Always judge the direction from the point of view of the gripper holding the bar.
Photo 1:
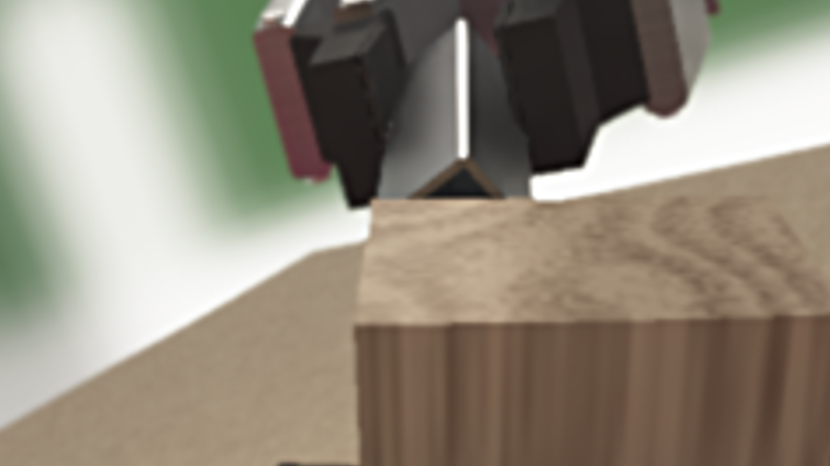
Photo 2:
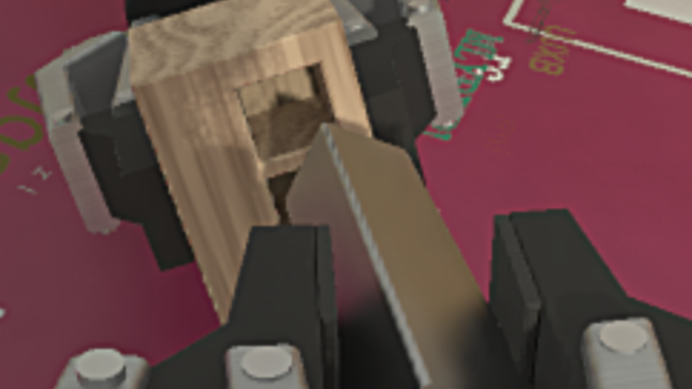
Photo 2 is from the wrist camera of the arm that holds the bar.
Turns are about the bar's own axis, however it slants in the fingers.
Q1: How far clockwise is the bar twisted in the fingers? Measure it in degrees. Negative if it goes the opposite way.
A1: 26
